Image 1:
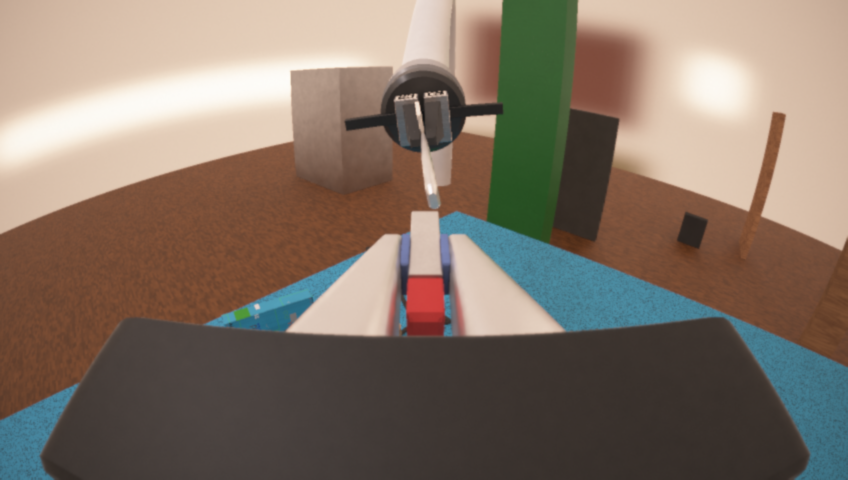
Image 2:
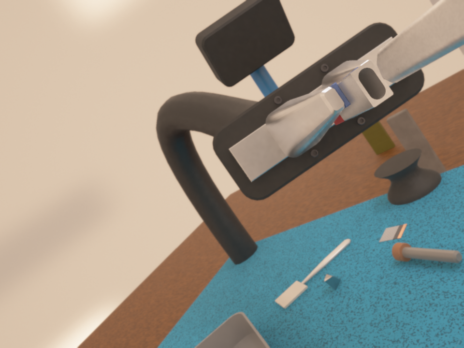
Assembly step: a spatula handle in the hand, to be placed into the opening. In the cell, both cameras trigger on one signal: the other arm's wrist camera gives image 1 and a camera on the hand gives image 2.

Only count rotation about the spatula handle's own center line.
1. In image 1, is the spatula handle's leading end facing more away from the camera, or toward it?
toward
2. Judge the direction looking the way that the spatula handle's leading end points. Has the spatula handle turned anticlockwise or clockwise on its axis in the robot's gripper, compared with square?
clockwise
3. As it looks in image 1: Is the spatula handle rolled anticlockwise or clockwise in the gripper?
anticlockwise
